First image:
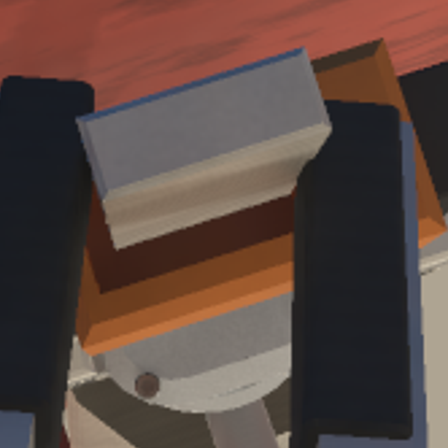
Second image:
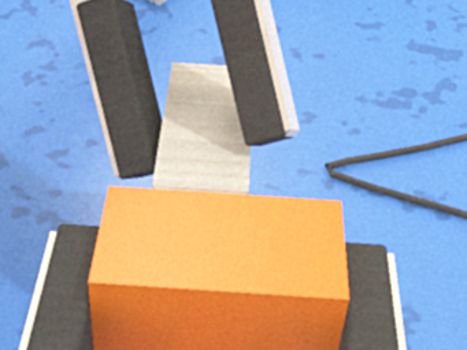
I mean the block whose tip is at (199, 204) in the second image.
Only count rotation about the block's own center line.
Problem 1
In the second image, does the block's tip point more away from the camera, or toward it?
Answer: toward
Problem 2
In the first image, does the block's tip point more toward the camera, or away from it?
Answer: away
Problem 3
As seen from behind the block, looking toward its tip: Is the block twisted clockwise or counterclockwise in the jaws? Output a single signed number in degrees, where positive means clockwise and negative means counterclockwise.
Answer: -22
